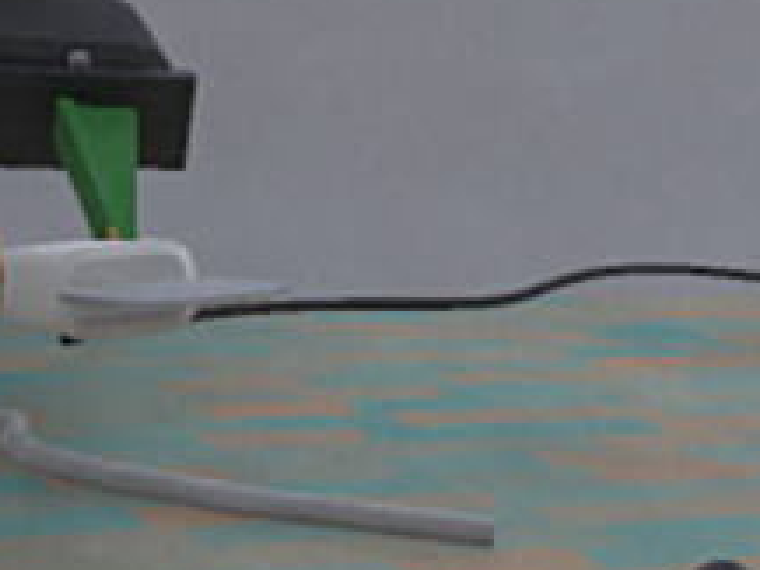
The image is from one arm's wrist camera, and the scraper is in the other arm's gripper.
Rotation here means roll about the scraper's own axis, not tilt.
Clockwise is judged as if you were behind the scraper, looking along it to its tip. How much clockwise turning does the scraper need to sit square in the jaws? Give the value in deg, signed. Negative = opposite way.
-7
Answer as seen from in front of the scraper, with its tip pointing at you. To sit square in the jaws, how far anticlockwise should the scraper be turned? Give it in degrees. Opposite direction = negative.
-7
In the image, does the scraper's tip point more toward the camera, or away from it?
toward
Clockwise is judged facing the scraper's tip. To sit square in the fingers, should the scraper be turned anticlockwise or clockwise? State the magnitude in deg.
7° clockwise
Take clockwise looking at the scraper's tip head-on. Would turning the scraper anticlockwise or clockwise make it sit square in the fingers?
clockwise
